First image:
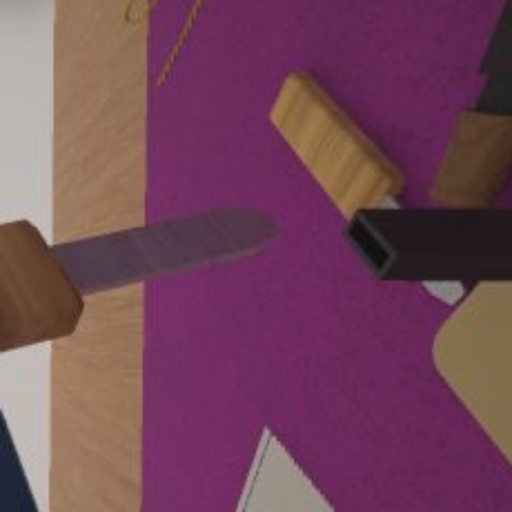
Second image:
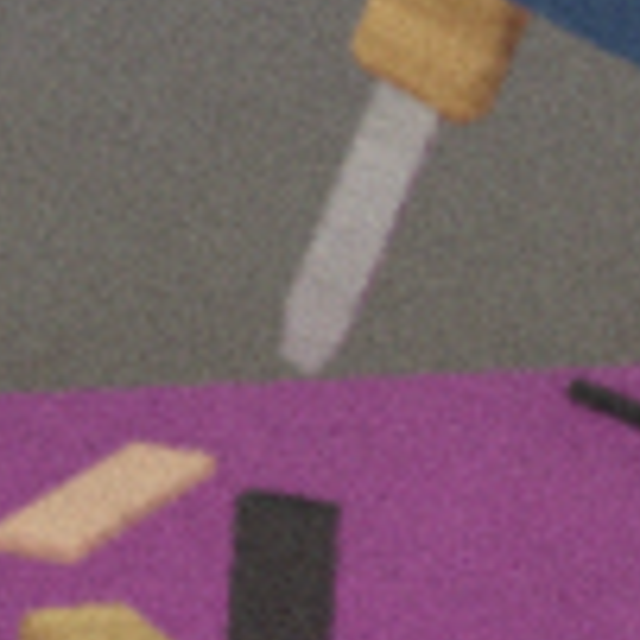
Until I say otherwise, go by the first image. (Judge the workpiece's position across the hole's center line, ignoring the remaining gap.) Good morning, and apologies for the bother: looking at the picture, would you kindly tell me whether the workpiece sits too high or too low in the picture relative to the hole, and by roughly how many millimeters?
Too high, by 3.9 mm
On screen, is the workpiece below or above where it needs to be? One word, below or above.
above
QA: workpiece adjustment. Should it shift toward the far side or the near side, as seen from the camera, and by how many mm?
Far side, 1.4 mm
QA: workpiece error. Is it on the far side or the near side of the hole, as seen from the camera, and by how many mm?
Near side, 1.4 mm
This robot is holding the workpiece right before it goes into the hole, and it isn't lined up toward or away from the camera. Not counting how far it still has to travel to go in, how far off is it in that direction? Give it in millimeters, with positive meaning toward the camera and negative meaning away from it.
+1.4 mm
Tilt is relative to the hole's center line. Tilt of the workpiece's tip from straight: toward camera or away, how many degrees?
Away, 16°
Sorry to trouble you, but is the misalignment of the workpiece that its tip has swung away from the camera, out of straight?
Yes
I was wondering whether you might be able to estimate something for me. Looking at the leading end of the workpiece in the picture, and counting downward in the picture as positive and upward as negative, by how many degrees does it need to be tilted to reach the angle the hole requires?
+11°
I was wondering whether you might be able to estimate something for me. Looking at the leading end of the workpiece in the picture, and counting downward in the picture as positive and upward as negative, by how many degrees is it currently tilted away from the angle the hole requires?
-11°
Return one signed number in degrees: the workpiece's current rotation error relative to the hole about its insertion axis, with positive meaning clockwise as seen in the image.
8
